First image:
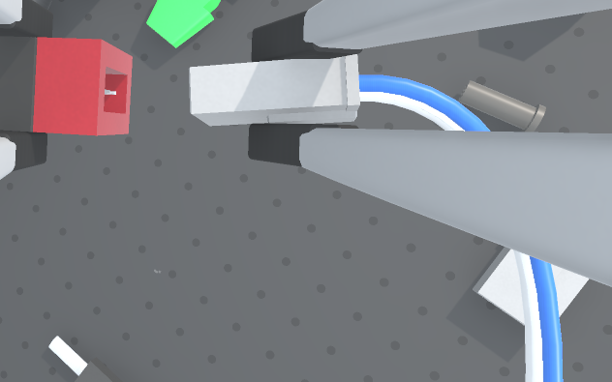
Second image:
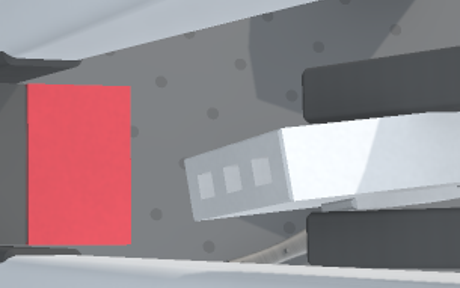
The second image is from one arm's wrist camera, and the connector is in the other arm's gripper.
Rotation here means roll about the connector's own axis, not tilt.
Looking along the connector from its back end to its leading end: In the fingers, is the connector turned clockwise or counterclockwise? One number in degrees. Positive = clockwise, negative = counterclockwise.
5

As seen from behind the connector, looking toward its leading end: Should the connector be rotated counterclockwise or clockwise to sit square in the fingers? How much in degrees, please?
5° counterclockwise
